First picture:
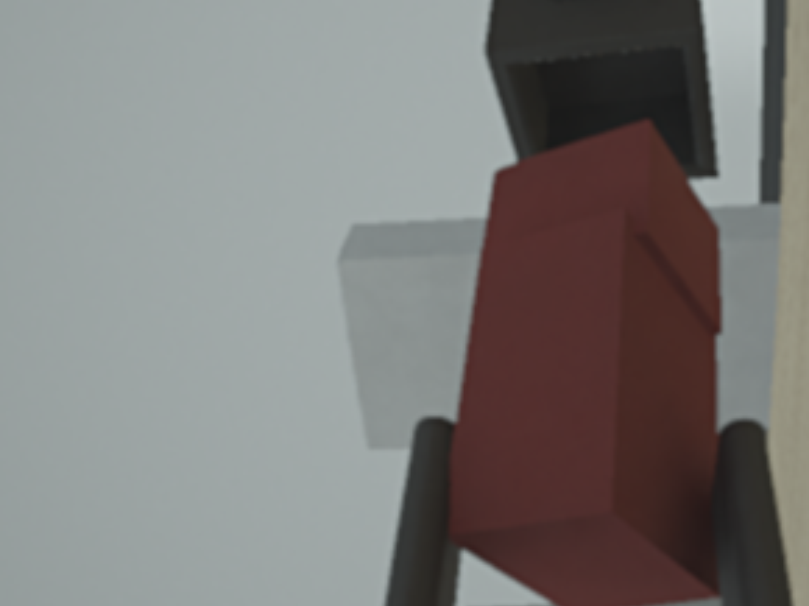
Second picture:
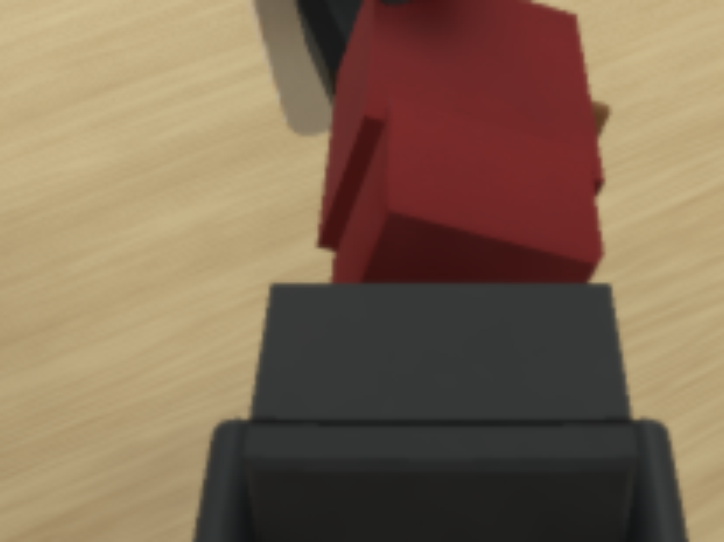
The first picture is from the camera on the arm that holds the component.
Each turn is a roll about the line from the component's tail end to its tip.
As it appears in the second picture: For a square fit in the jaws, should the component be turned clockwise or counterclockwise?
counterclockwise
